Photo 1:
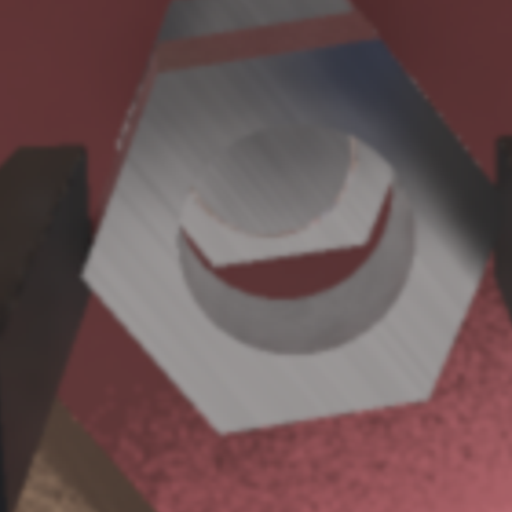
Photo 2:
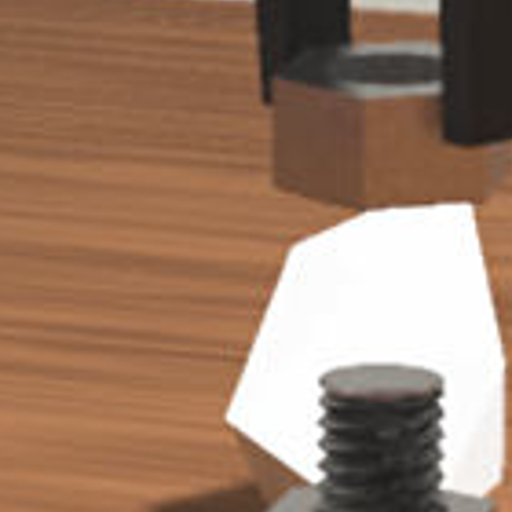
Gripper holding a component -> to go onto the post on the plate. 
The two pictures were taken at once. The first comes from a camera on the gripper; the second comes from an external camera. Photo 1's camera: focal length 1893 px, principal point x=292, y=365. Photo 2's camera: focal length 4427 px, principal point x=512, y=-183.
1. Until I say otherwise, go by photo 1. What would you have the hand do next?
Swing the component's tail end 3.7° left and 2.8° up in the image, pivoting on its leading end. Shift the component 1 mm left. Then slide it straight on.
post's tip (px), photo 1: x=268, y=152
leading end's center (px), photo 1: x=284, y=195
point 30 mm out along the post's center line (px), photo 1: x=264, y=219
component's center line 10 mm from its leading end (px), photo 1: x=293, y=228
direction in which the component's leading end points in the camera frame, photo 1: [-0.07, -0.31, 0.95]
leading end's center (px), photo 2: x=393, y=181
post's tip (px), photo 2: x=381, y=375
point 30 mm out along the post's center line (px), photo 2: x=382, y=126
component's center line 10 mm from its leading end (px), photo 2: x=393, y=98
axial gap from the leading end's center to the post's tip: 24 mm
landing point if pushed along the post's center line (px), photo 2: x=391, y=377
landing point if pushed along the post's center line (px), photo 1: x=284, y=146
